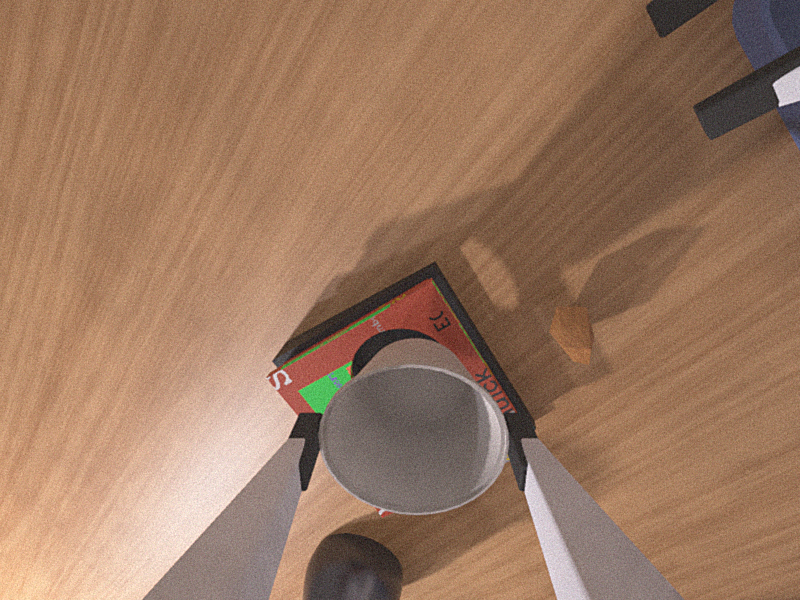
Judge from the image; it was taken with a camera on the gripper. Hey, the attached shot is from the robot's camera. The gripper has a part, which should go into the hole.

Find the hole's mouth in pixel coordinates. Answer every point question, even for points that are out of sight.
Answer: (402, 376)

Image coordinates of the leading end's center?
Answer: (415, 382)

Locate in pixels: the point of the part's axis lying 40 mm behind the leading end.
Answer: (413, 444)

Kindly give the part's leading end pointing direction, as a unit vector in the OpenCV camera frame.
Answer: [0.03, -0.37, 0.93]

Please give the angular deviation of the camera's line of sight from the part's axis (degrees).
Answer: 34.5°

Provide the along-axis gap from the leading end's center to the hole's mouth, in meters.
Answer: 0.0117 m

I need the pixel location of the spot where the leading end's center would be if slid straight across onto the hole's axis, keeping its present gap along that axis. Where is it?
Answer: (400, 389)

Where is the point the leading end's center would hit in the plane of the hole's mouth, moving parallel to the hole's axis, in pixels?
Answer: (416, 370)

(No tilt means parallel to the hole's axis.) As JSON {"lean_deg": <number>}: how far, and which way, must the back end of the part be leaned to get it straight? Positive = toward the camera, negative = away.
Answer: {"lean_deg": 2.3}

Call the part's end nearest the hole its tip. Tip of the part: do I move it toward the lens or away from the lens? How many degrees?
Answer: Away from the lens, 2.3°

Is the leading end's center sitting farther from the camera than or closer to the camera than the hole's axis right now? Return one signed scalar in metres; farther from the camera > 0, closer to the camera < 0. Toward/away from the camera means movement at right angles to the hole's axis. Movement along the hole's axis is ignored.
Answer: -0.0044

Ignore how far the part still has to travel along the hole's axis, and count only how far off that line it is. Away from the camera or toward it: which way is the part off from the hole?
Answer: toward
